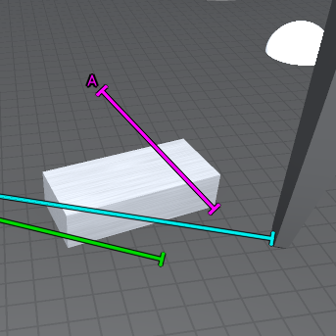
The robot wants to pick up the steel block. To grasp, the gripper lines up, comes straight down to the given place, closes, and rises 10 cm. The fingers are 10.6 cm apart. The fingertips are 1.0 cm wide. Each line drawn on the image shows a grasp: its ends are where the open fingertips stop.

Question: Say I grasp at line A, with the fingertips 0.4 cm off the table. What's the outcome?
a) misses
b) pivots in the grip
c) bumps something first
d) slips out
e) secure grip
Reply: d
